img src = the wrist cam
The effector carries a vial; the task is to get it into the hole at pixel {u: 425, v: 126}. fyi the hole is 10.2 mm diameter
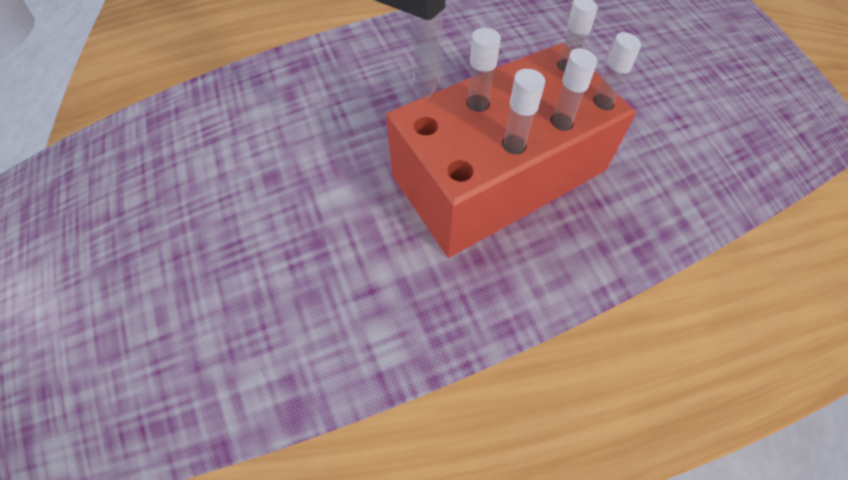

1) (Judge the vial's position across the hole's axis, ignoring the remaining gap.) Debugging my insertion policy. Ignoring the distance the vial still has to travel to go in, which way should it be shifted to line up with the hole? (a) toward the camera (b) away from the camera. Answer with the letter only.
b
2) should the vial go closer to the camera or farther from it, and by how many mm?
farther from the camera, 10.5 mm
